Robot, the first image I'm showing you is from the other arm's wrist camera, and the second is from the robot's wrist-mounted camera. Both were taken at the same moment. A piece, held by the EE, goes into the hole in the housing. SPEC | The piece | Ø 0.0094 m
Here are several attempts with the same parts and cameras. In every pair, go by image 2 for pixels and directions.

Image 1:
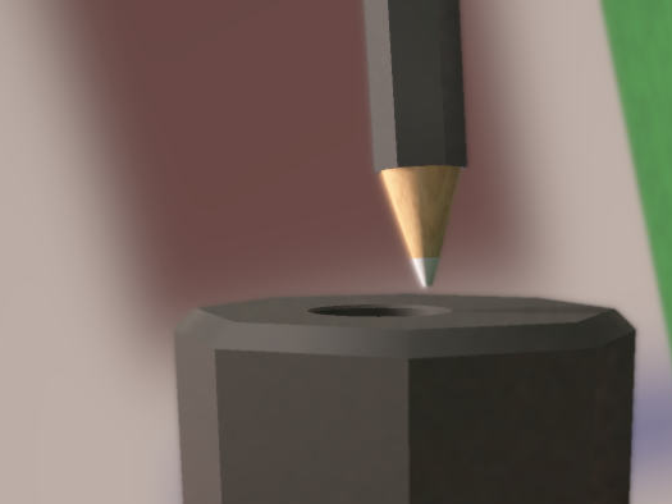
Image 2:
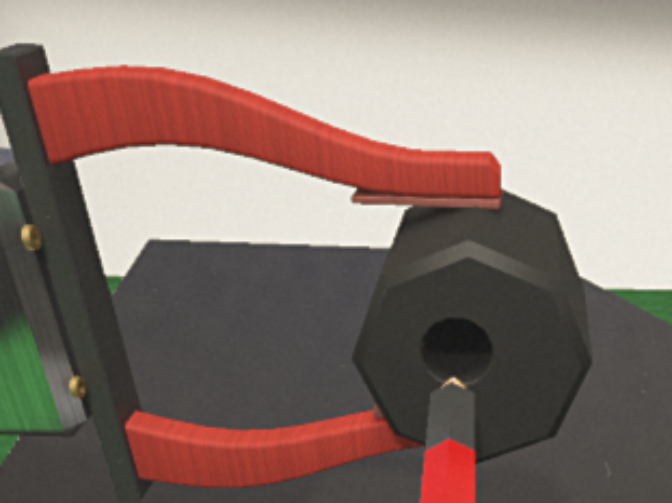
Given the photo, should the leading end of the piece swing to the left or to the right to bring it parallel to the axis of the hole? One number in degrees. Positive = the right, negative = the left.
+3
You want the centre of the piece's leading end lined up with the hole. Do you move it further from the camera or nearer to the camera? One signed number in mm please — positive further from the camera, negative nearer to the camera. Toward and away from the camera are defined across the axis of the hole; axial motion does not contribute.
-4.9
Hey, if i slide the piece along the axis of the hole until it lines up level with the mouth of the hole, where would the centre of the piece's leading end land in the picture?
(454, 374)

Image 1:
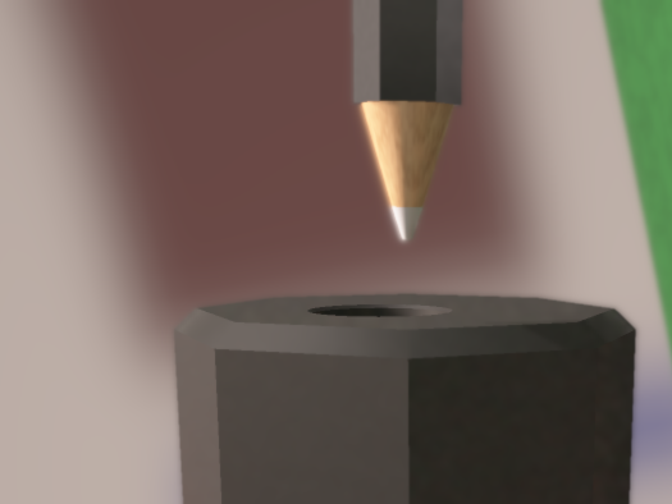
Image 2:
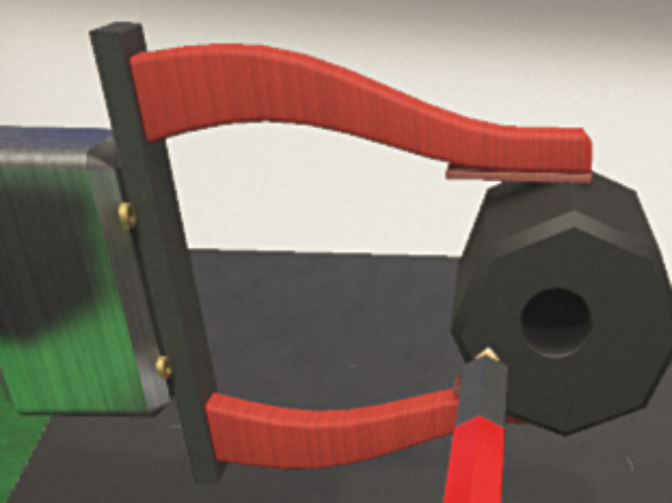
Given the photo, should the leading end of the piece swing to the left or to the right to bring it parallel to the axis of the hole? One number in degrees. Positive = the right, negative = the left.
-2
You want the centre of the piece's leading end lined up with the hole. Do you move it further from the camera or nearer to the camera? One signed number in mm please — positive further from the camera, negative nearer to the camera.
-2.3
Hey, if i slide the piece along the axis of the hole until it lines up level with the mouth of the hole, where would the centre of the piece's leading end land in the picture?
(489, 336)

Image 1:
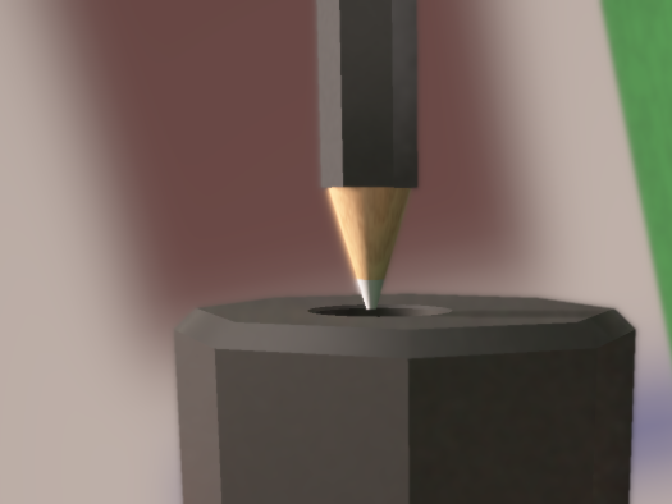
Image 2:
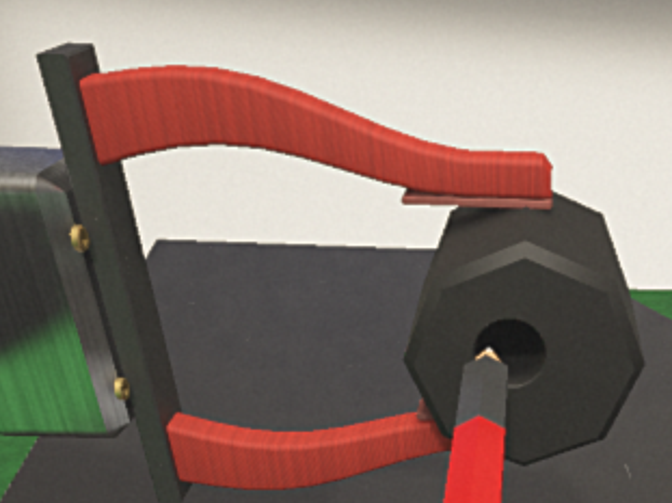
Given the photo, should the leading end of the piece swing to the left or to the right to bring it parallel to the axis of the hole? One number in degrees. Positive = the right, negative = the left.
0
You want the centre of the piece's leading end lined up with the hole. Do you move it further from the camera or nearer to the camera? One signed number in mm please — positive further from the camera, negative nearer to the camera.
+0.4
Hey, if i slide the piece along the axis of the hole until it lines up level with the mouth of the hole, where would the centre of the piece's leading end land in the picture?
(489, 350)

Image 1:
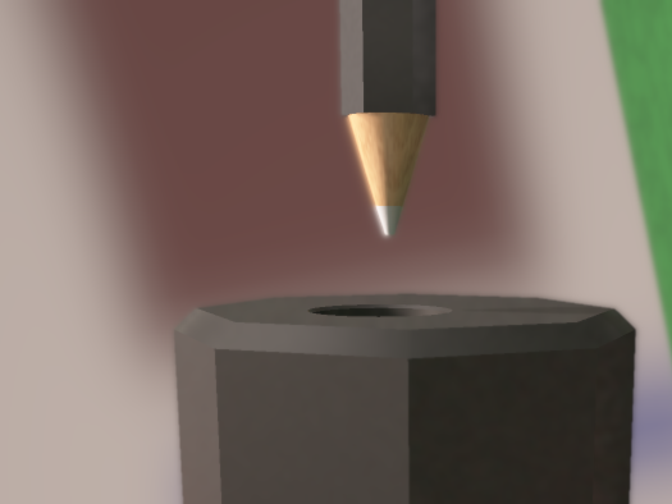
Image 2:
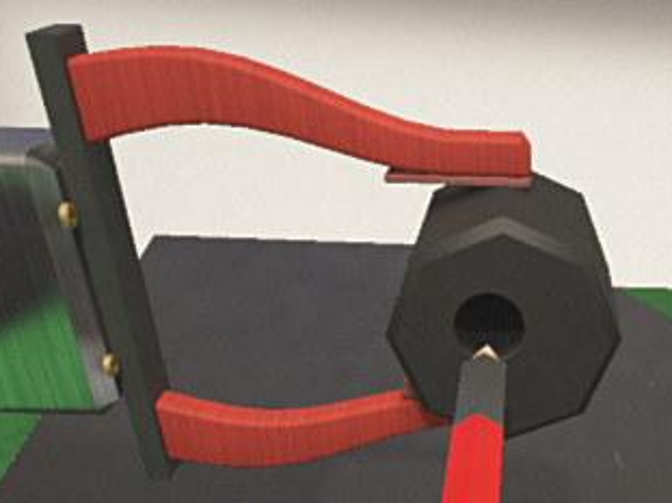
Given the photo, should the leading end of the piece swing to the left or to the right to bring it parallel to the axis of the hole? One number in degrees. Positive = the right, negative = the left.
0
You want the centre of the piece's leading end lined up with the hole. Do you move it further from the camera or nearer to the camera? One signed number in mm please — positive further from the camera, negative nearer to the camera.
-1.1
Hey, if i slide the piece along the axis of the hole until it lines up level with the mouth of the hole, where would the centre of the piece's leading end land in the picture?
(488, 333)

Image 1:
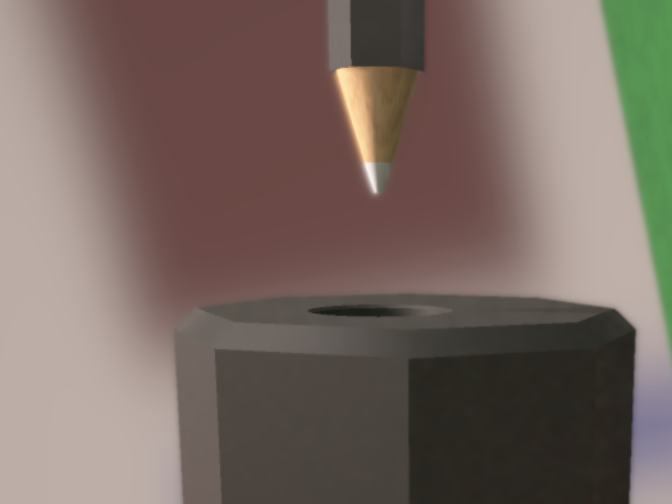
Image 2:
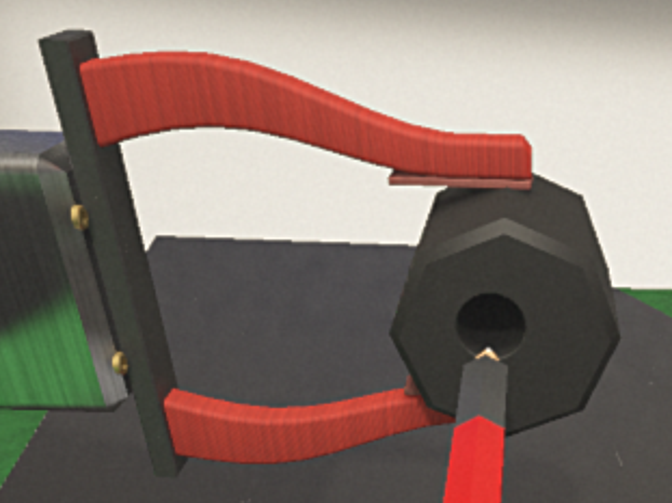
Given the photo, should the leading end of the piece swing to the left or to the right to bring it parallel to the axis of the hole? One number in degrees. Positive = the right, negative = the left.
0
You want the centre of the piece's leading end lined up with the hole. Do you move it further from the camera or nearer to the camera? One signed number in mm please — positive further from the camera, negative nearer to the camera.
0.0
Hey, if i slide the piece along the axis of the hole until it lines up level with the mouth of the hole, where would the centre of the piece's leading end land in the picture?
(490, 327)
